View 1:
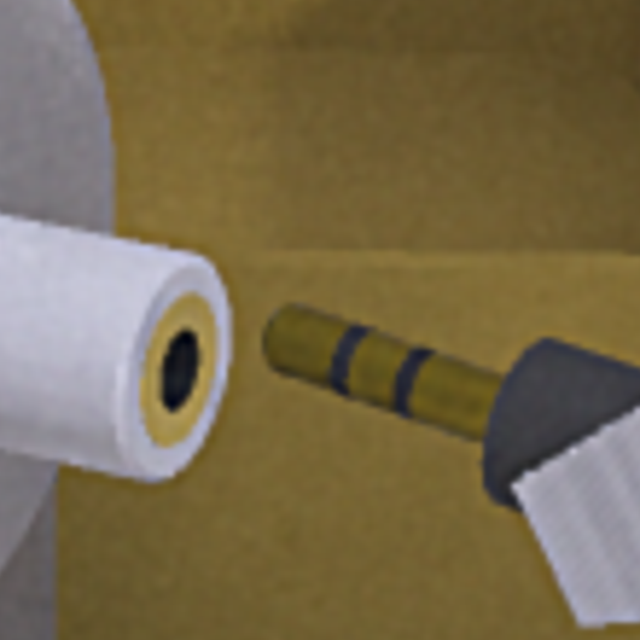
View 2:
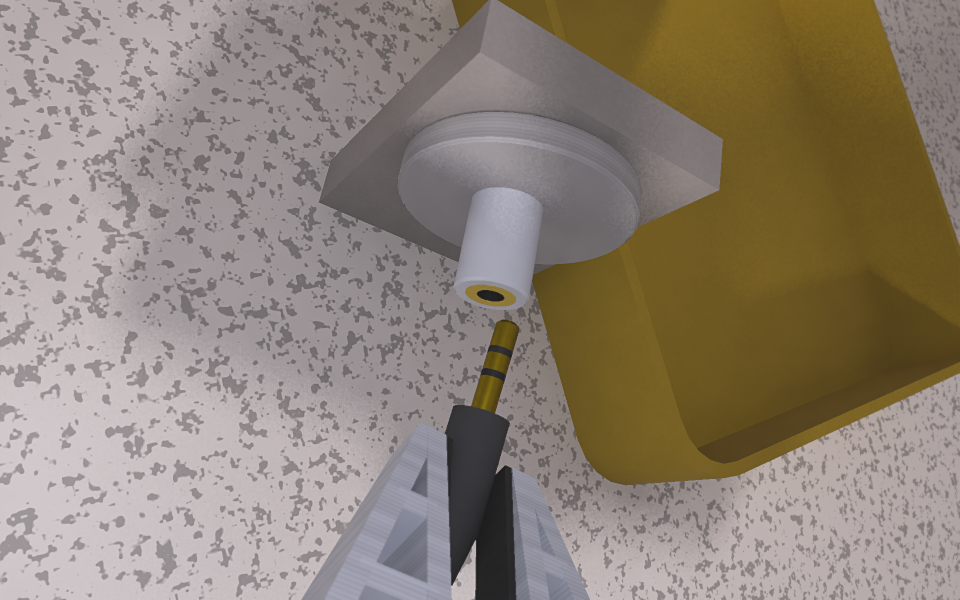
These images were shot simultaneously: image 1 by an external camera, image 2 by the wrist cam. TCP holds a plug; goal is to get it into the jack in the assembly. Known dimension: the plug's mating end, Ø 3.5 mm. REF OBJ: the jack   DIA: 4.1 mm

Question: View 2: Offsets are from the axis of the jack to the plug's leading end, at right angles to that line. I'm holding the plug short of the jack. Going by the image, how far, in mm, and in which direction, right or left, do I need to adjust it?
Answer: 3.3 mm, left
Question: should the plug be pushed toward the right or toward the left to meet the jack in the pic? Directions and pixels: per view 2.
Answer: toward the left
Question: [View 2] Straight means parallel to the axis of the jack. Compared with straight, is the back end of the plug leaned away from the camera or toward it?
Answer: Away from the camera
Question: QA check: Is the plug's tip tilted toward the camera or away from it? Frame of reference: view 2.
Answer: The tip is tilted 2.5° toward the camera.
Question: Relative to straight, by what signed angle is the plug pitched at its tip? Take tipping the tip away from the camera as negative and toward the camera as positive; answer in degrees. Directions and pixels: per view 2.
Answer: +2.5°
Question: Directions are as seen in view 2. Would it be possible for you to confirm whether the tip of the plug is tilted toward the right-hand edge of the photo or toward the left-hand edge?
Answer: It is tilted toward the right-hand edge.
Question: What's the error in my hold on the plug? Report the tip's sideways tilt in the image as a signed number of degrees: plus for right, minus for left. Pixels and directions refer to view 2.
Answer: 6.3°
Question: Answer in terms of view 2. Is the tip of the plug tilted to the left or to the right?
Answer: The tip is tilted to the right.
